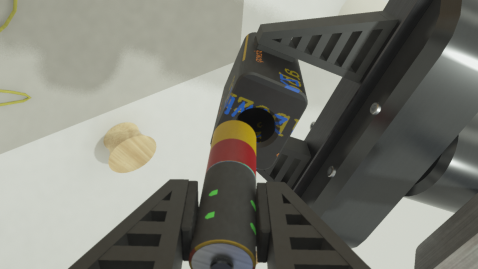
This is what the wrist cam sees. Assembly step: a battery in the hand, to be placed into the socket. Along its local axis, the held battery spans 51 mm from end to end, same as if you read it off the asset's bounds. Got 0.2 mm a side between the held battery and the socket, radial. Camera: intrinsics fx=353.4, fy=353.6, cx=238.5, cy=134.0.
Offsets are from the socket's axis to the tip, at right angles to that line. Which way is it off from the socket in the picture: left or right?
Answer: Left
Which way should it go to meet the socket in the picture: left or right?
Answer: Right
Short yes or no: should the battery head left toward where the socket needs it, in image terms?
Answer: No
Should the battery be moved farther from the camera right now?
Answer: Yes
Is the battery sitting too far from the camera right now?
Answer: No
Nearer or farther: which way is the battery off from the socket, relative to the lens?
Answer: Nearer
